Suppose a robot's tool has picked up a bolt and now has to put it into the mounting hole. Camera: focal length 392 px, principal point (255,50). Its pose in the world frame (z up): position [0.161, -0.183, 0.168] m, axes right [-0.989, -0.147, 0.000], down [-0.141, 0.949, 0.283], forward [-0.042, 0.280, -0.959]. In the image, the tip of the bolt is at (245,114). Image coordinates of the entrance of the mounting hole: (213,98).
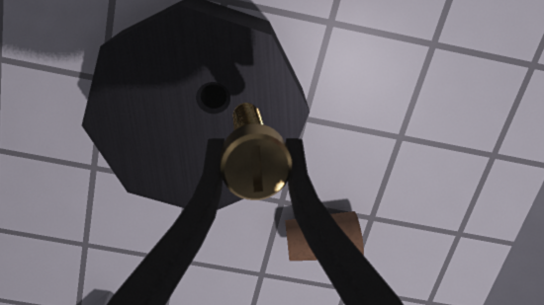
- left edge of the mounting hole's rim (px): (200,96)
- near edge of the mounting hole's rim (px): (215,85)
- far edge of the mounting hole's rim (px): (211,110)
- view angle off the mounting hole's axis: 24.2°
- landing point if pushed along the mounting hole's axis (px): (246,97)
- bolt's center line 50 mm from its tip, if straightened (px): (242,181)
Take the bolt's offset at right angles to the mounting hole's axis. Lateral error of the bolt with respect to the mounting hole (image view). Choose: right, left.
Right
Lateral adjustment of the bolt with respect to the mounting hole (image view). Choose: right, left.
Left
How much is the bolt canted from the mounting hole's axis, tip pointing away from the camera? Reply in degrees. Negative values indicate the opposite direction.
+7.9
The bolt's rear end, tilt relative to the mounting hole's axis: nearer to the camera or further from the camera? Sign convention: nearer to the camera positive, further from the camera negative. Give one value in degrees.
+7.9
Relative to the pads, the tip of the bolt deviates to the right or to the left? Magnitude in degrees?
left, 5.1°
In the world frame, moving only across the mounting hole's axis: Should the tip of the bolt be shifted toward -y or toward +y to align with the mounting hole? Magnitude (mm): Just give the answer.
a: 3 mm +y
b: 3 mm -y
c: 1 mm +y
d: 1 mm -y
a
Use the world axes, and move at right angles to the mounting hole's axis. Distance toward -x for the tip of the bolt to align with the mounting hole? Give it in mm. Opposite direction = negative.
-16
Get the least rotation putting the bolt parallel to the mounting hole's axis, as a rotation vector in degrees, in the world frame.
[-8, 4, 0]
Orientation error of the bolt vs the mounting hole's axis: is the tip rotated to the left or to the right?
left
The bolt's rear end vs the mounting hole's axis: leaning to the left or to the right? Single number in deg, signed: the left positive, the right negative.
-3.9
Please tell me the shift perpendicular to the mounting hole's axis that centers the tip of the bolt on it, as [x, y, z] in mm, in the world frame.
[16.4, 2.8, 0.0]
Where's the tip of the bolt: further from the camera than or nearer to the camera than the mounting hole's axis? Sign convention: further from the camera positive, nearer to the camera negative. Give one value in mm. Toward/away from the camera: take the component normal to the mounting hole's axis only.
-3
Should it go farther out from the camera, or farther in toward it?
Farther out from the camera, 3 mm.
